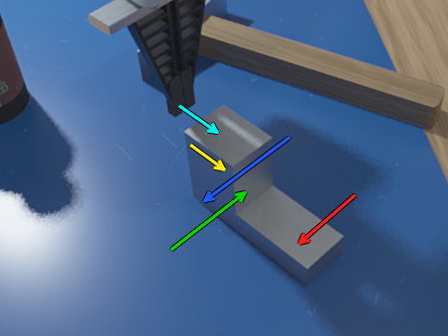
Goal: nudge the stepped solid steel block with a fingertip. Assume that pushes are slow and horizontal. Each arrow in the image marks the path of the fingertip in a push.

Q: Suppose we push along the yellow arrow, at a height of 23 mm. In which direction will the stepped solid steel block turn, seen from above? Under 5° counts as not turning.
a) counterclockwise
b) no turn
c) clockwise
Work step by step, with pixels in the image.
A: The push goes from (191, 145) to (223, 169).
In the image, it goes mostly right.
The center of mass is at (247, 186).
The push's line passes through the center of mass.
Pushing right, through the center of mass, slides it with almost no turn.
Answer: b
